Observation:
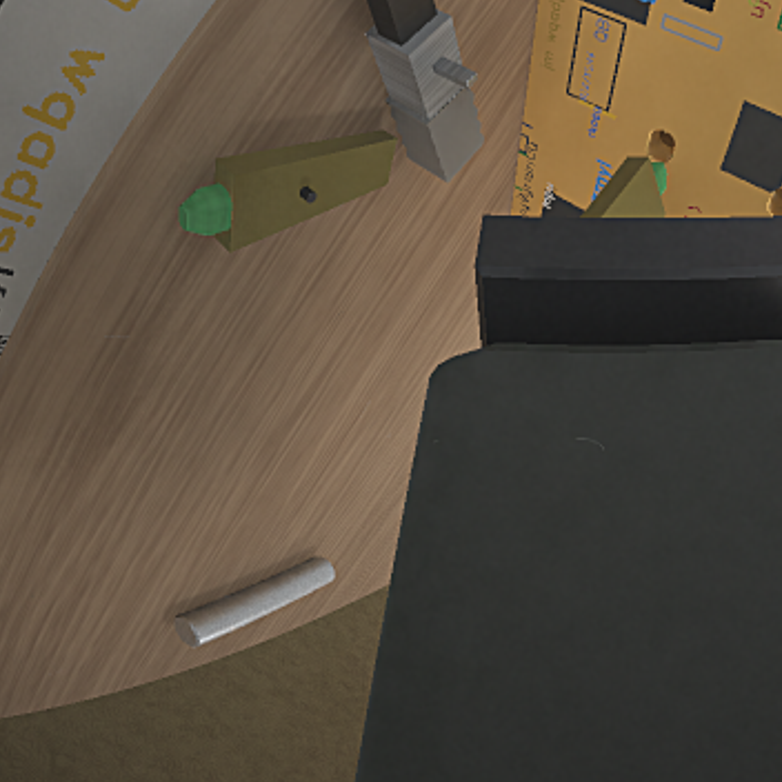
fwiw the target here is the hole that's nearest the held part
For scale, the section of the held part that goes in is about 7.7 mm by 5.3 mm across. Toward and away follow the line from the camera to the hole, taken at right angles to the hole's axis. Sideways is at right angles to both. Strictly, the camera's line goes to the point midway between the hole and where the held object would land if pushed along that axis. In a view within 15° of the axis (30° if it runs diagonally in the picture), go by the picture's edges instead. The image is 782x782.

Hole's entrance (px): (660, 146)
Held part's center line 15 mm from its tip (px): (631, 205)
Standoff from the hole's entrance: 10 mm
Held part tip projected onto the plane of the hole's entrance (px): (678, 148)
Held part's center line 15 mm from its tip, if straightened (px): (630, 203)
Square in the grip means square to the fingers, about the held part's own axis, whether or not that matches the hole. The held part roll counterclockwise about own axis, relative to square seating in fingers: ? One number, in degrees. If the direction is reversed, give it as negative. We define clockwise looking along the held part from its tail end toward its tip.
21.6
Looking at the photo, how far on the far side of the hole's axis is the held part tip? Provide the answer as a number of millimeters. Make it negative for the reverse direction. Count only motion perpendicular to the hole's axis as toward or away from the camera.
-3
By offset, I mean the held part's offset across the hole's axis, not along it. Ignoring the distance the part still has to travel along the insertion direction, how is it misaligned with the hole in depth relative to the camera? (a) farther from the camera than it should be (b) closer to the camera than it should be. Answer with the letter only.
b
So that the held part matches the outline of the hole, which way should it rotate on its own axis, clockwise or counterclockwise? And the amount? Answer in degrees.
Clockwise, 29.4°
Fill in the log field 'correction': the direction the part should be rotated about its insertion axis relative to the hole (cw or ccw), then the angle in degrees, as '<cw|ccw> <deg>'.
cw 29.4
